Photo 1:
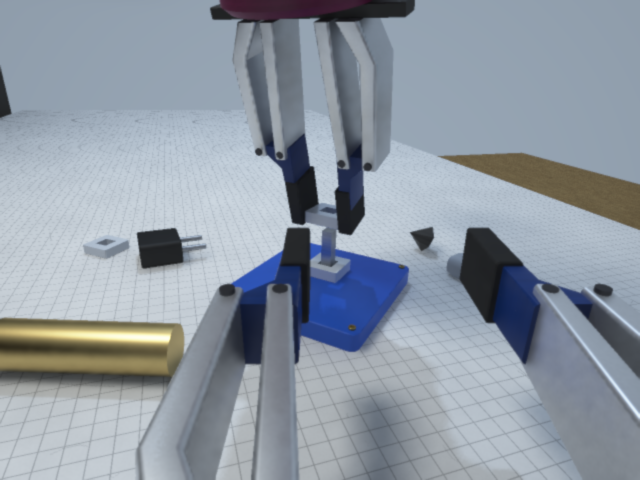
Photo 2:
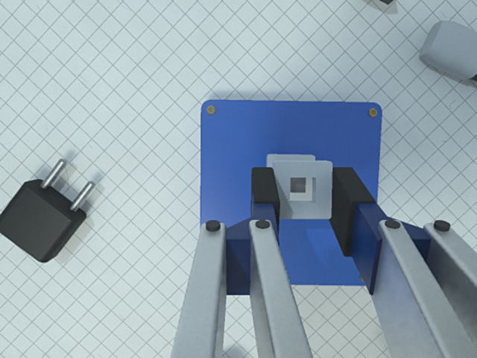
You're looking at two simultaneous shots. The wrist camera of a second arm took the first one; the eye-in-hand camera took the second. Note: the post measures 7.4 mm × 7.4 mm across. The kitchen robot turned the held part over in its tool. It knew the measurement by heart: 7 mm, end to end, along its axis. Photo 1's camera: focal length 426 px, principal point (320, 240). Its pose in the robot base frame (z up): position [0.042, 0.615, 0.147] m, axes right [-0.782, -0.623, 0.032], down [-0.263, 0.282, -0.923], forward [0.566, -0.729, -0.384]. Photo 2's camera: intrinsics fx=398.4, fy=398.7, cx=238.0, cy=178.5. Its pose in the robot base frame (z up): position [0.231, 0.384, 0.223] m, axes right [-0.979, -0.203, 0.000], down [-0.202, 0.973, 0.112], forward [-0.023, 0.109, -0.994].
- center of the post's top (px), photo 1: (329, 230)
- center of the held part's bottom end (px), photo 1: (329, 221)
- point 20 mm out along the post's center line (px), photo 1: (330, 201)
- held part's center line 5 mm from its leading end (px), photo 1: (329, 214)
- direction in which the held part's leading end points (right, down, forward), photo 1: [-0.07, 0.93, 0.37]
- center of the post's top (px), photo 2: (297, 184)
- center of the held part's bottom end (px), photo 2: (299, 188)
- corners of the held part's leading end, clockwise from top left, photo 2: (272, 160), (327, 160), (326, 215), (271, 215)
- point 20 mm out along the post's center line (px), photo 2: (305, 190)
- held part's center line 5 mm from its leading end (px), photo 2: (301, 189)
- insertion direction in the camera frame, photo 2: [0.00, -0.11, 0.99]
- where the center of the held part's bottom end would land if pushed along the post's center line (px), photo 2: (297, 186)
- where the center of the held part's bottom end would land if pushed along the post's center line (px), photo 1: (328, 230)
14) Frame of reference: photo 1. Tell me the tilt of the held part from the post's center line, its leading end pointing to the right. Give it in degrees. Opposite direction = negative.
-2
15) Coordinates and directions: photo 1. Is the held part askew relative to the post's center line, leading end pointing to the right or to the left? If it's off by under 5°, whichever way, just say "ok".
ok
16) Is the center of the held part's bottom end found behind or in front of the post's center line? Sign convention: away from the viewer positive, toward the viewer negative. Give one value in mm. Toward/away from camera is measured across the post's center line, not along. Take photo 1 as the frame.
-0.7
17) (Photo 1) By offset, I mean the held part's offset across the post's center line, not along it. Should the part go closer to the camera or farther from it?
Farther
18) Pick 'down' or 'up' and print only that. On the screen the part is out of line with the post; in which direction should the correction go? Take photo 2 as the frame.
up
